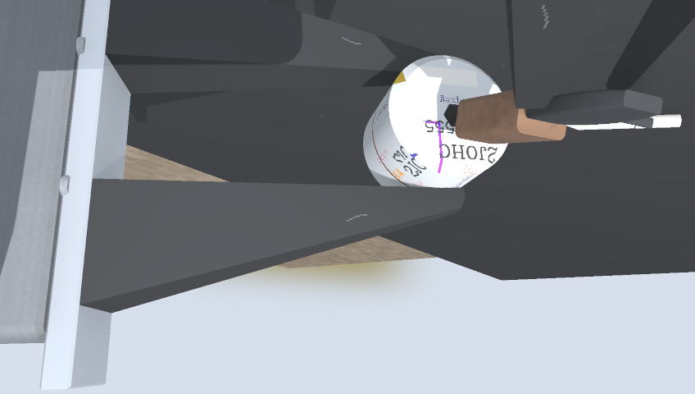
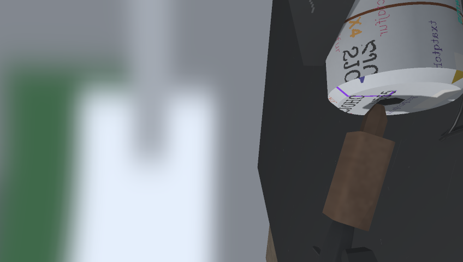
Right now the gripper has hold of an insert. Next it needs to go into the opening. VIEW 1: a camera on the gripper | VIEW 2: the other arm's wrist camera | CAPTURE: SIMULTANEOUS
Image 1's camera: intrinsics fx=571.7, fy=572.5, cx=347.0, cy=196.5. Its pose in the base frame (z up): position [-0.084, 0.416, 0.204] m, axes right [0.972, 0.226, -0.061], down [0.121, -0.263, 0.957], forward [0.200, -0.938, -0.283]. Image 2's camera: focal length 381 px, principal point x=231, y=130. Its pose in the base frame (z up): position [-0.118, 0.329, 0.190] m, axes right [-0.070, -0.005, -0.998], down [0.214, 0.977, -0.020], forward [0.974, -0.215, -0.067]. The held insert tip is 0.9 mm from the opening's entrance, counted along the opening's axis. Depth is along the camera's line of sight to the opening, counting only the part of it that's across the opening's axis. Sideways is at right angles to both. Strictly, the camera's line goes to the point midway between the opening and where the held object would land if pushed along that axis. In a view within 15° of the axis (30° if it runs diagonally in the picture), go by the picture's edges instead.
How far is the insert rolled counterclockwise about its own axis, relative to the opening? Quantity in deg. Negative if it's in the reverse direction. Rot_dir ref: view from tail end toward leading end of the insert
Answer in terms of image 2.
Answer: -3
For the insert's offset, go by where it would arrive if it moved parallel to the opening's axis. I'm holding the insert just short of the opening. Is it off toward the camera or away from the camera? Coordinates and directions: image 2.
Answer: It's off toward the camera.
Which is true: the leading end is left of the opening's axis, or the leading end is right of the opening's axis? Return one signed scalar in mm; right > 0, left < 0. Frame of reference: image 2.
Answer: -2
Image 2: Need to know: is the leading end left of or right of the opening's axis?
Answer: left
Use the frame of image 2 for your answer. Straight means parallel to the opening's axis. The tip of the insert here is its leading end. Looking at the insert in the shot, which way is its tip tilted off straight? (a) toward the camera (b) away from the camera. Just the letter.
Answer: a
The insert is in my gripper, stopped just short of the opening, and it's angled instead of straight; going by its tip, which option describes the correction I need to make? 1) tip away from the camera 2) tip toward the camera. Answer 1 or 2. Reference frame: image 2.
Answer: 1
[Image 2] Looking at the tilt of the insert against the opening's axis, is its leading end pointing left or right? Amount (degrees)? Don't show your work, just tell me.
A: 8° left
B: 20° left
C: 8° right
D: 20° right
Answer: D
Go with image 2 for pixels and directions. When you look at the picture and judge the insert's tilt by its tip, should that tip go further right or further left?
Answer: The tip should go further left.
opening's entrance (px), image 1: x=456, y=115
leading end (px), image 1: x=458, y=124
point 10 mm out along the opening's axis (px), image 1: x=475, y=96
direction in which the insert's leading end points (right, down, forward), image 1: [-0.37, -0.05, 0.93]
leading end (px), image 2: x=379, y=105
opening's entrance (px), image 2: x=390, y=101
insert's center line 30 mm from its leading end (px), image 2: x=341, y=229
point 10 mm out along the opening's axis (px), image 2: x=394, y=143
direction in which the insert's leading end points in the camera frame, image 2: [0.30, -0.95, 0.04]
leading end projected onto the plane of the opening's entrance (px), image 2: x=379, y=101
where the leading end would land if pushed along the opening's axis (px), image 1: x=456, y=126
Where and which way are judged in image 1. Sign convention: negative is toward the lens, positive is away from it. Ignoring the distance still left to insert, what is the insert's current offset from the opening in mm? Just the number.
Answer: -2
